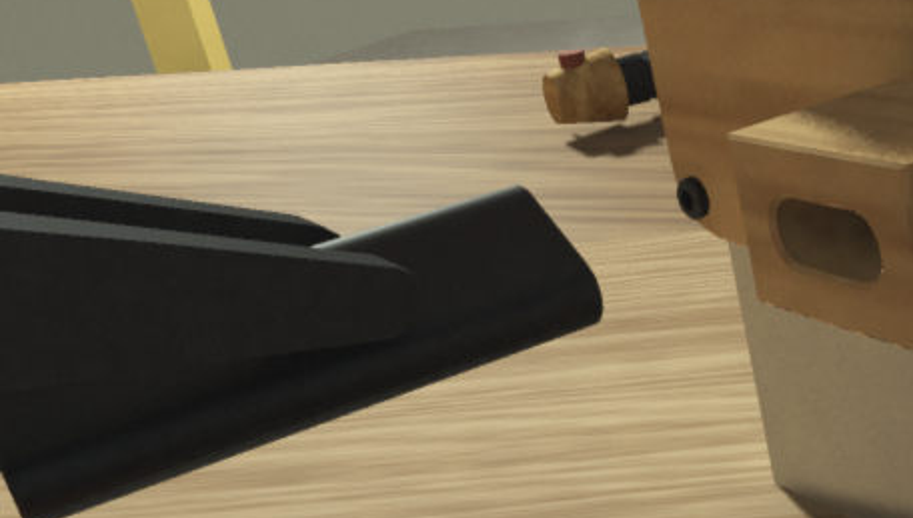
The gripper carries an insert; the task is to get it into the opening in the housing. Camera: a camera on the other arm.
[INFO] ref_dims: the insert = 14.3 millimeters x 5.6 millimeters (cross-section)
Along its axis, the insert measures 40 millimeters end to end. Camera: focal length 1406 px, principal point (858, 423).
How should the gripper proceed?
Swing the insert's rear end 3° nearer to the camera, pivoting on its tip. Roll it 29° anticlockwise, as seen from its rear end. Move the insert 6.6 mm toward the bottom of the picture and 3.0 mm further from the camera. Then push it straight in.
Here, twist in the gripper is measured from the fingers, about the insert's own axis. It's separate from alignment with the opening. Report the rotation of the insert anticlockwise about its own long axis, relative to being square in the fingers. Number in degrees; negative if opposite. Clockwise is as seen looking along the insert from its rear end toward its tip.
-27
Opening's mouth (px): (822, 241)
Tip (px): (558, 252)
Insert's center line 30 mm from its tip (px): (153, 386)
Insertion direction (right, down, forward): [0.77, -0.37, 0.52]
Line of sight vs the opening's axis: 57°
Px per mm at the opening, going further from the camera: 6.2
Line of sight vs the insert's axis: 69°
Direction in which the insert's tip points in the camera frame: [0.80, -0.36, 0.49]
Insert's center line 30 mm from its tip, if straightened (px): (159, 393)
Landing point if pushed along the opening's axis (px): (813, 162)
